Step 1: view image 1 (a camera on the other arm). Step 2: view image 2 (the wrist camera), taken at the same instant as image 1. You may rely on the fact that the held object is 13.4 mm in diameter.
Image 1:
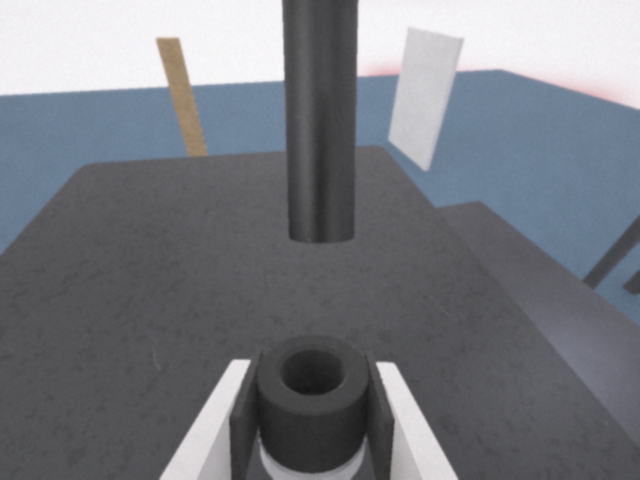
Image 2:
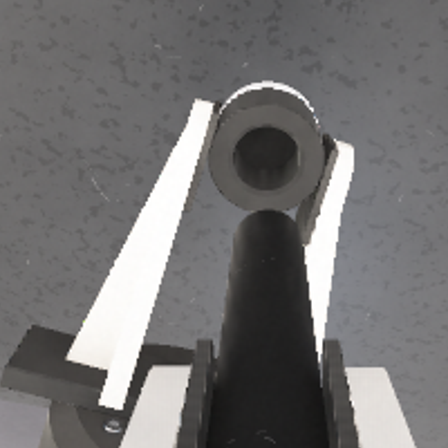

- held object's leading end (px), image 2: x=268, y=242
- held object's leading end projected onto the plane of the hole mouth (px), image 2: x=268, y=176
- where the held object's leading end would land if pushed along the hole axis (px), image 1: x=319, y=377
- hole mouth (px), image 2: x=266, y=160
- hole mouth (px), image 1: x=312, y=366
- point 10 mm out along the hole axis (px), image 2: x=266, y=175
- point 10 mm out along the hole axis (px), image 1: x=312, y=331
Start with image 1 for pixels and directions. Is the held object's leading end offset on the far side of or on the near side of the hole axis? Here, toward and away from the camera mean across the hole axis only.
near side
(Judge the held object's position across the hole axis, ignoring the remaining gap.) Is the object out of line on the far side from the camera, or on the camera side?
On the camera side, 4 mm.
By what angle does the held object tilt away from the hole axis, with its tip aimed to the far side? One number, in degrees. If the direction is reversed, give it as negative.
-3.4
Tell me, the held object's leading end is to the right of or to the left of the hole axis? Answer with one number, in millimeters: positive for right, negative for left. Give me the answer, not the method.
+2
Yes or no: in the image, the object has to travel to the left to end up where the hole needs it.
Yes
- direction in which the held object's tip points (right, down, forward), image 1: [0.01, 0.97, 0.22]
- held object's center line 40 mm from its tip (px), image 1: x=320, y=14
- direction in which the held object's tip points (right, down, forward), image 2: [0.00, -0.18, 0.98]
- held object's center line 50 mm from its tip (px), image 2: x=267, y=414
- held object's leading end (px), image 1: x=321, y=236
